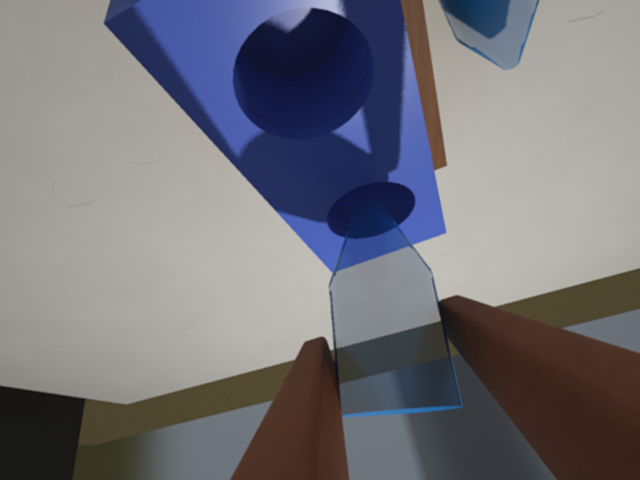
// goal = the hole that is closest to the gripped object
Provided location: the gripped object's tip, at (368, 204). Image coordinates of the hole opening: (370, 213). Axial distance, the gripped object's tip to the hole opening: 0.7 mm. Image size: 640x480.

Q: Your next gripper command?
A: Swing the gripped object's back end 7.5° right and 3.2° to the near side, pivoting on its leading end. Shift the gripped object 5.8 mm to the far side. Then guide it straight in.
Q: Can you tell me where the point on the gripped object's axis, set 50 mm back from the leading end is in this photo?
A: (394, 376)
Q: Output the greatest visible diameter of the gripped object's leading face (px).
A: 23 px
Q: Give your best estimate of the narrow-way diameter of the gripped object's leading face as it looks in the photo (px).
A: 12 px
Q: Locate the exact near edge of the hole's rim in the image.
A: (362, 185)
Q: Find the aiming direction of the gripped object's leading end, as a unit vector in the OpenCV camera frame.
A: [-0.06, -0.88, 0.47]
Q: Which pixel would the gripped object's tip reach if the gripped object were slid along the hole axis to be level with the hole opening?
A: (367, 202)
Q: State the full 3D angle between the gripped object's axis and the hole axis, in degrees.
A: 8.2°
